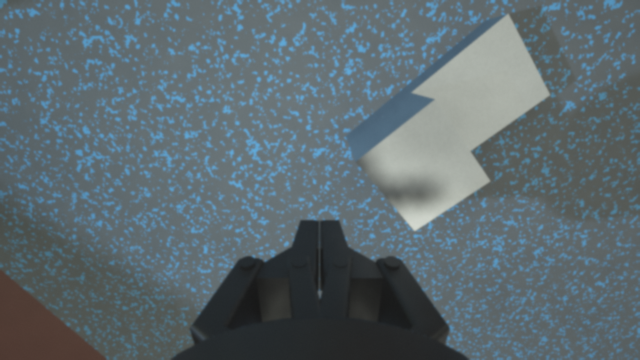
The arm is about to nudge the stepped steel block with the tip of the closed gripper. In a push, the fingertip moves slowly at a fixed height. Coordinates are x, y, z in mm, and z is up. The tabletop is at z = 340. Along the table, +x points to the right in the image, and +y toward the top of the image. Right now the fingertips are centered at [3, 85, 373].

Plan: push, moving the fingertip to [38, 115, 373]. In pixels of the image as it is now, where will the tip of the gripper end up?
[417, 170]

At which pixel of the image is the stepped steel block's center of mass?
[428, 134]

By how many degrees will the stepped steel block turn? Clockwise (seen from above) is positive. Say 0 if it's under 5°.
0
